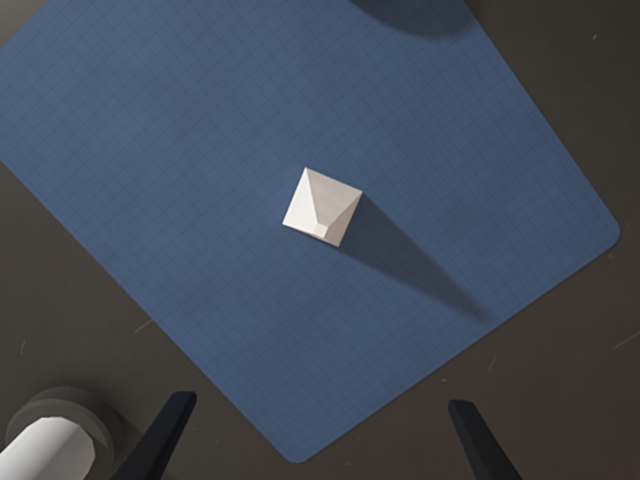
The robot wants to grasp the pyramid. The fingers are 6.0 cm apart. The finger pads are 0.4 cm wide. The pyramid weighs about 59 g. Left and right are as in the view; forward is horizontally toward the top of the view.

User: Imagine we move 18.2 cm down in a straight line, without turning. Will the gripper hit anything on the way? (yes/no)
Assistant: no
